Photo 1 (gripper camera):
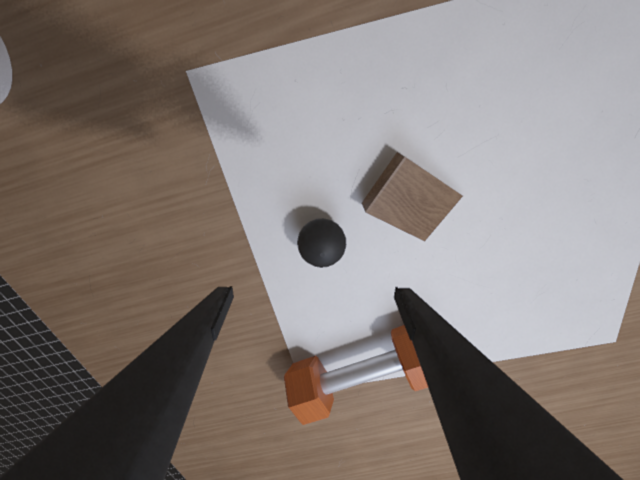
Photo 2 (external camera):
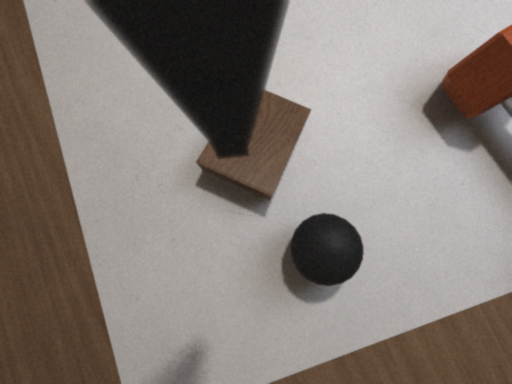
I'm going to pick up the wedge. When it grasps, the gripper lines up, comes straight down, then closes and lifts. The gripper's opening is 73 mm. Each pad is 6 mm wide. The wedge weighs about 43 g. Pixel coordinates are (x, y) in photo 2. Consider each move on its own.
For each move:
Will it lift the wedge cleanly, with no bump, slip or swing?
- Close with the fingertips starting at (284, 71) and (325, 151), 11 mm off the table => No
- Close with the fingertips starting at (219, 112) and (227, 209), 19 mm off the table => No
